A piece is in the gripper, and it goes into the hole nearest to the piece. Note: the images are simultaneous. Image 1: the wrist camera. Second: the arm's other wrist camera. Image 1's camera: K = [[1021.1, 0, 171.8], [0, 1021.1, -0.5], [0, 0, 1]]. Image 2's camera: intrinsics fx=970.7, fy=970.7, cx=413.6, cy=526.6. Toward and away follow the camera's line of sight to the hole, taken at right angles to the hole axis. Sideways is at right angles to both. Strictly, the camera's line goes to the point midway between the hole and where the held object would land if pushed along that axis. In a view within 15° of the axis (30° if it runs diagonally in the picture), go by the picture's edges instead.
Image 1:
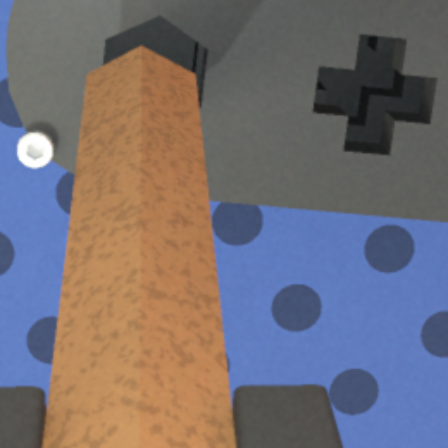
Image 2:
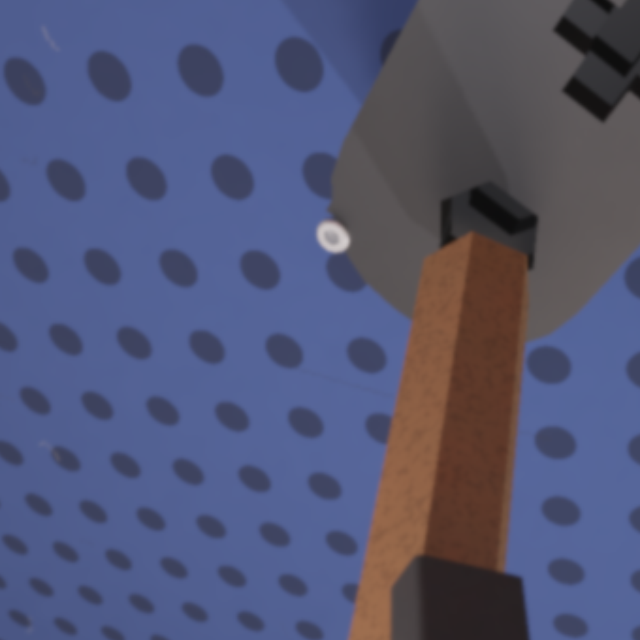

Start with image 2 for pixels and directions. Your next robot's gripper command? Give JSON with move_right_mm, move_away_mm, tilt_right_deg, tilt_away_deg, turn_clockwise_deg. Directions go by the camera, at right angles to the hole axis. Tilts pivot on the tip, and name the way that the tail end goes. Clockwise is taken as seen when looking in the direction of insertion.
{"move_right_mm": -1.7, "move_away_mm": -1.9, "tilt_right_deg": -13, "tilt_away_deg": -1, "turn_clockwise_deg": 6}
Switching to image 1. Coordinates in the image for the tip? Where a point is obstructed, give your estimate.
(141, 98)
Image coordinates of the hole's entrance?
(153, 73)
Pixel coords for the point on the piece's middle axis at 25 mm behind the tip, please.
(140, 201)
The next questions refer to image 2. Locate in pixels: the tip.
(478, 276)
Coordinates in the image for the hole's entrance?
(487, 235)
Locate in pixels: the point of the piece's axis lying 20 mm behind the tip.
(464, 372)
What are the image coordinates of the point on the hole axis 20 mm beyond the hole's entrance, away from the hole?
(446, 308)
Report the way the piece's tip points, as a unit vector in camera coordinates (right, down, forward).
[0.13, -0.78, 0.61]
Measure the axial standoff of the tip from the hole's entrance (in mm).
7.3 mm
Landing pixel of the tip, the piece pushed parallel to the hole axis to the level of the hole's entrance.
(491, 250)
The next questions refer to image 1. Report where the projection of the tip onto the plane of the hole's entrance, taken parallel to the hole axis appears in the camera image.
(140, 85)
